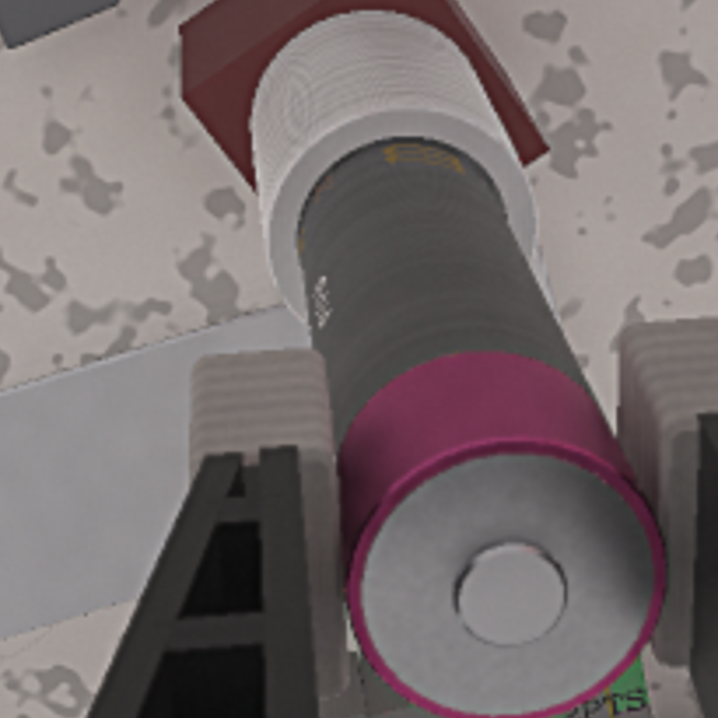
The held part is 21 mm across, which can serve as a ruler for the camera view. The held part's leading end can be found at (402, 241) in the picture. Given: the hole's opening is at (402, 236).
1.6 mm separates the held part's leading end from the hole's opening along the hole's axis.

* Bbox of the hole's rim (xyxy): [296, 136, 507, 332]
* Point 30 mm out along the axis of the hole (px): (444, 371)
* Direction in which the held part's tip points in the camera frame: [-0.07, -0.30, 0.95]
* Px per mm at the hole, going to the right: 9.7
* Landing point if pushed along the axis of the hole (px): (400, 235)
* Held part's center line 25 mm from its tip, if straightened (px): (435, 352)
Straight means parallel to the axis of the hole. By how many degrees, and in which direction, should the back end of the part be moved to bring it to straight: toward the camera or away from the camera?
5°, away from the camera
